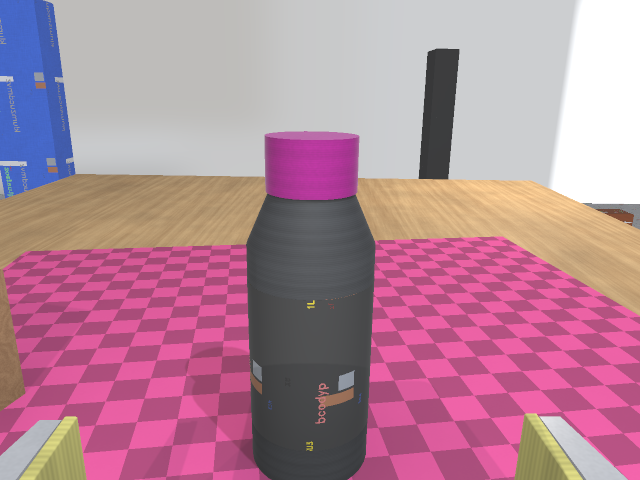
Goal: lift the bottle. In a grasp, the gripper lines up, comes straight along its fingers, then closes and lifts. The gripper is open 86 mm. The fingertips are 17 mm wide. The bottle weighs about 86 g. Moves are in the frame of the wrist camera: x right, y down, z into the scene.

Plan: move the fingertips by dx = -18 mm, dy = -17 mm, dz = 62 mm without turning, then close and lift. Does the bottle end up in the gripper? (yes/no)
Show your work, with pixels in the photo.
Open fingertips: (117, 315) and (385, 315)
Their height above the table: 53 mm
Way in: clear.
The fingers overlap it by 18 mm from their tips.
Width at the pads: 39 mm
Once gripped, the pads press on it about 15° from head-on.
Weight: about 86 g
Center of mass: (310, 322)
The pads can hold that.
Answer: yes

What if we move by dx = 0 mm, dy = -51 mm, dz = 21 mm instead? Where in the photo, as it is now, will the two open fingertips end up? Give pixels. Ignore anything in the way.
(125, 199) and (484, 201)

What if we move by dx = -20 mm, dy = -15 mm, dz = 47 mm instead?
(89, 332) and (385, 331)

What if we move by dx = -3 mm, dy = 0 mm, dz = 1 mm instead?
(71, 448) and (499, 444)

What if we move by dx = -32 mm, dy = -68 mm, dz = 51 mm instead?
(54, 149) and (344, 151)
